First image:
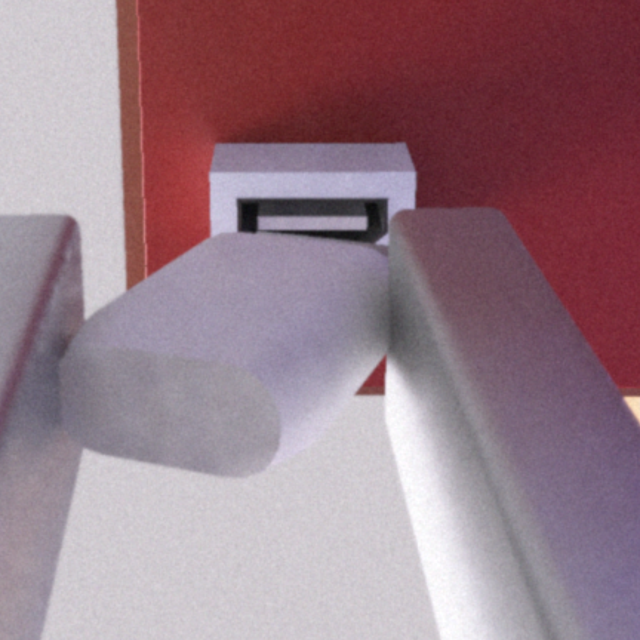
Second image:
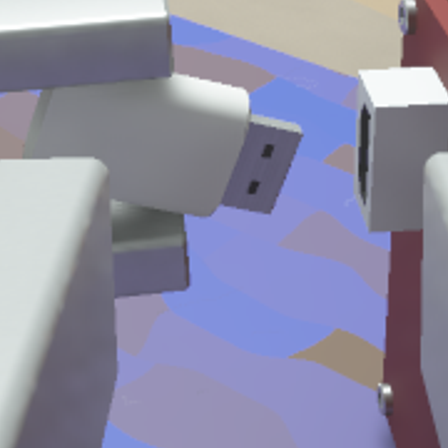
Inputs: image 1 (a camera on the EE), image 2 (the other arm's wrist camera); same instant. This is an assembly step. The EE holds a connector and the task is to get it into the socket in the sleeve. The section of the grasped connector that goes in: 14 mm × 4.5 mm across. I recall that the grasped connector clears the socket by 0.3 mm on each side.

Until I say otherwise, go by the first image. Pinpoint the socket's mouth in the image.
(312, 225)
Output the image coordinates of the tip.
(329, 261)
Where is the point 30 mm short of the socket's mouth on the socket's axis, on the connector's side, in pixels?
(320, 348)
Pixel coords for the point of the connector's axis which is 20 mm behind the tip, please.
(252, 330)
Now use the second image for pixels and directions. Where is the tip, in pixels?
(284, 167)
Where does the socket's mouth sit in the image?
(363, 151)
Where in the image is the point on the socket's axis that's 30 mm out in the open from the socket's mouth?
(159, 165)
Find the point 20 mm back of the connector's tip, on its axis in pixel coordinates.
(154, 139)
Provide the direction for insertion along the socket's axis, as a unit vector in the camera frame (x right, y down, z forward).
[0.99, -0.05, 0.14]
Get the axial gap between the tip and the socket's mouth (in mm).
11.9
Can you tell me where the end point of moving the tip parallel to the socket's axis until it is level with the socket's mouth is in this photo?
(364, 161)
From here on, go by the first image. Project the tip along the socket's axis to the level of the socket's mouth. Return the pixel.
(325, 220)
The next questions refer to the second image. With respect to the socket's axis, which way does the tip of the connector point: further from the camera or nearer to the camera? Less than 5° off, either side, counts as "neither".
Further
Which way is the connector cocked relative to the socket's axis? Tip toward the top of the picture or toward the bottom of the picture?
Down
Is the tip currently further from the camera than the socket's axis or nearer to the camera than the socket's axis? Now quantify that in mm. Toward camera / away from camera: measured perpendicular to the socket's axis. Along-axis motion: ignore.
0.2 mm further
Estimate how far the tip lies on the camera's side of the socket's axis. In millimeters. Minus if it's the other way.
-0.2
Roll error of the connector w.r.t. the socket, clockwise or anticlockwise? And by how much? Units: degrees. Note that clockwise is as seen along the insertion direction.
0°
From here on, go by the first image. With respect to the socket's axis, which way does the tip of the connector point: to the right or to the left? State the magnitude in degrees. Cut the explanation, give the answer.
19° right
